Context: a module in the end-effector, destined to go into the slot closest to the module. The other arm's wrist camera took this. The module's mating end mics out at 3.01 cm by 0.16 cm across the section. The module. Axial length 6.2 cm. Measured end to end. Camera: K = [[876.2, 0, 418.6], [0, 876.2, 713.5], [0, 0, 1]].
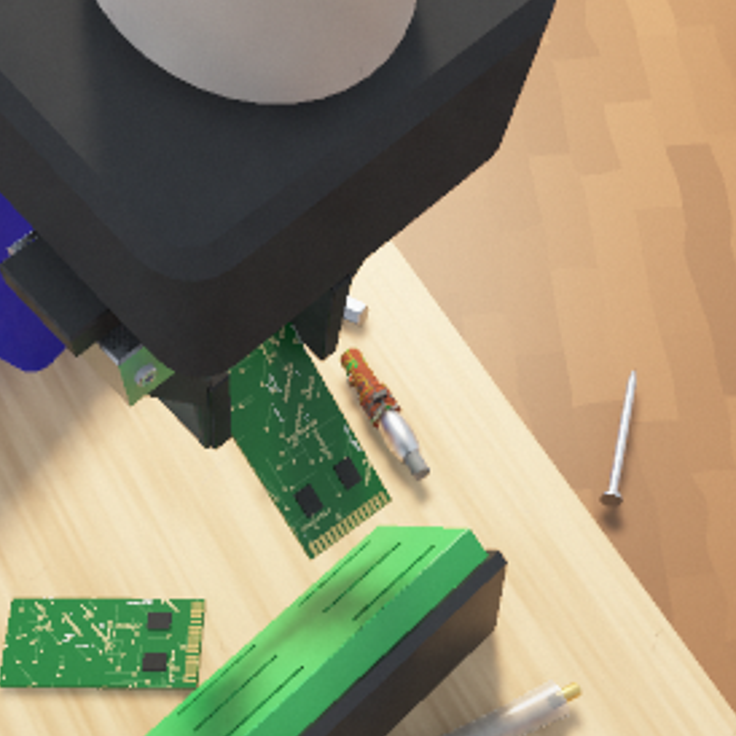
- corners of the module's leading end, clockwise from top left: (309, 560), (390, 500), (392, 500), (312, 560)

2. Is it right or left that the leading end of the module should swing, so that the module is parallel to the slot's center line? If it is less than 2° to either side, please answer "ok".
right

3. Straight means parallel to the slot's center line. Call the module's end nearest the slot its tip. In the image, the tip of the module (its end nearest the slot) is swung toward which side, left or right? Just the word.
left
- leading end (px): (351, 529)

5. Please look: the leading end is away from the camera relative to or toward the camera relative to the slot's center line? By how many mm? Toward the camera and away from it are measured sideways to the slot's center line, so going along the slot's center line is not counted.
Can't tell exactly from this view: probably between 4 mm toward and 7 mm away. I'd look again from closer, or from another side.

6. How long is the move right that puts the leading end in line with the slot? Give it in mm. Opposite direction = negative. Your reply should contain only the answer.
-6

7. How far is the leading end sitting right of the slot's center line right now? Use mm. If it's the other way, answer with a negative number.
6
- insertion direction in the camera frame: [0.55, 0.70, 0.45]
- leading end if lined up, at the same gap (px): (336, 542)
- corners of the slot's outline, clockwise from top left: (321, 612), (398, 542), (402, 542), (325, 613)
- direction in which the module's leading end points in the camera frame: [0.48, 0.77, 0.42]
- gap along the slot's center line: 13 mm
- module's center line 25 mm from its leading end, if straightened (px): (297, 456)
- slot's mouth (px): (362, 577)
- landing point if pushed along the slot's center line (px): (377, 564)
